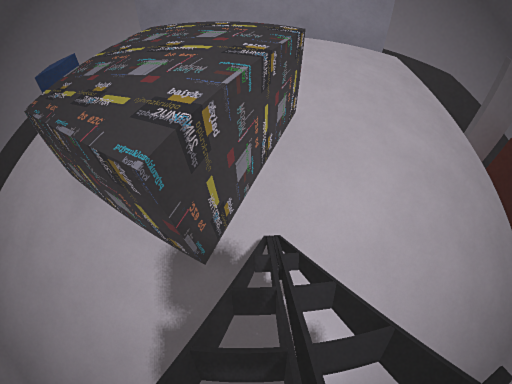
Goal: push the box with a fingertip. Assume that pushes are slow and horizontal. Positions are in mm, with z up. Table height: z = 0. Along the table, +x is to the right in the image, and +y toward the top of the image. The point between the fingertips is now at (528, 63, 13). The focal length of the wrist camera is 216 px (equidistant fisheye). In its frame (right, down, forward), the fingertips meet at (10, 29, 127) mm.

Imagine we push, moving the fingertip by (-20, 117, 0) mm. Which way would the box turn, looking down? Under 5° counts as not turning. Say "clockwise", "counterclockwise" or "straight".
counterclockwise

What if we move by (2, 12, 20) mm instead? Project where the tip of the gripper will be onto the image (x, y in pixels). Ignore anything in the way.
(276, 205)

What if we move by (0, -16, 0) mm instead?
(272, 265)

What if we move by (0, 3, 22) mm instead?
(274, 217)

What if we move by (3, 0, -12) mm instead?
(275, 246)
